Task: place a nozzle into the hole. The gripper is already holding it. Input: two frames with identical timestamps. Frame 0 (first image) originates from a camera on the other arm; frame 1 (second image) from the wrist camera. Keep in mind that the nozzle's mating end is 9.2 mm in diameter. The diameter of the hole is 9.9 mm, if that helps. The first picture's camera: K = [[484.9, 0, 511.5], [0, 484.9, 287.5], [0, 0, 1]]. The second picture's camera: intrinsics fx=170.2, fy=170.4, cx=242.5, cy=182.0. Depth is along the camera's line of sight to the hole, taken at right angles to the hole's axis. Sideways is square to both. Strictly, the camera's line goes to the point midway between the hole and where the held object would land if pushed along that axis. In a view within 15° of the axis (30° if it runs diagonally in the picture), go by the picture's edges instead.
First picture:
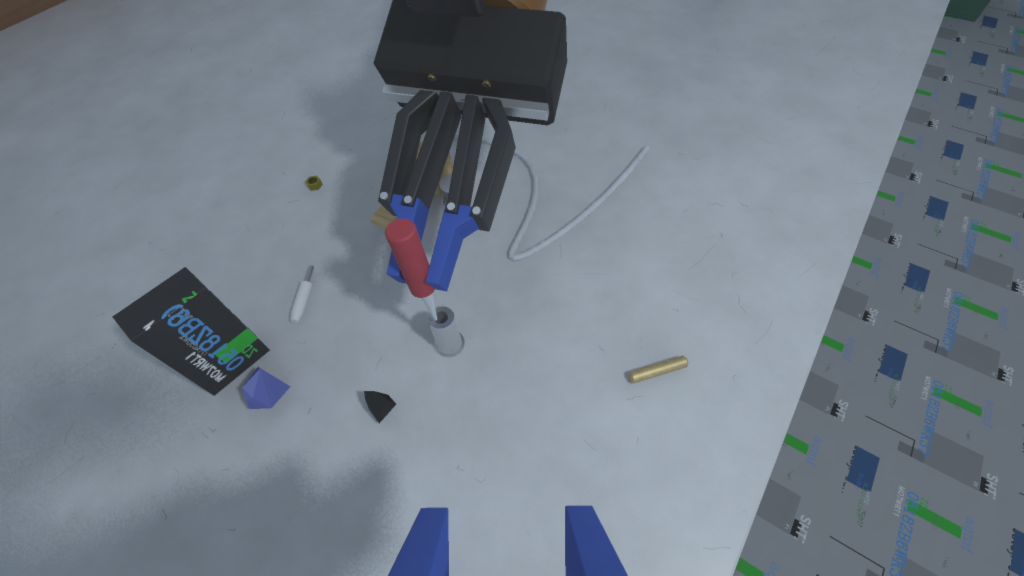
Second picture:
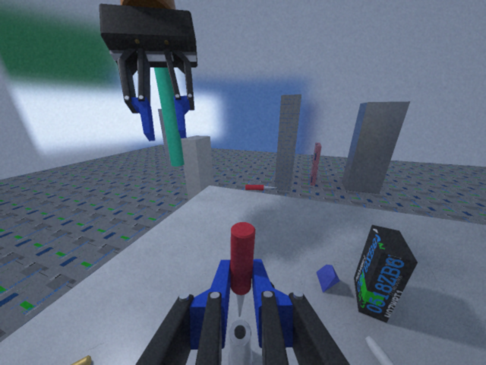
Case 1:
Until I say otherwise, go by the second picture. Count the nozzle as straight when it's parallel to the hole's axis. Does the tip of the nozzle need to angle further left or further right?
Further right
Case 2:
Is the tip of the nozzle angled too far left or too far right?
Too far left
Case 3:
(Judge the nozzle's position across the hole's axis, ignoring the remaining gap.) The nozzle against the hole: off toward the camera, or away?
away
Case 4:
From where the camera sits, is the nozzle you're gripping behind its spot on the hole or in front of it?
Behind
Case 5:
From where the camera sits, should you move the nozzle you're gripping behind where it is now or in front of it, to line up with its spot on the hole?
In front
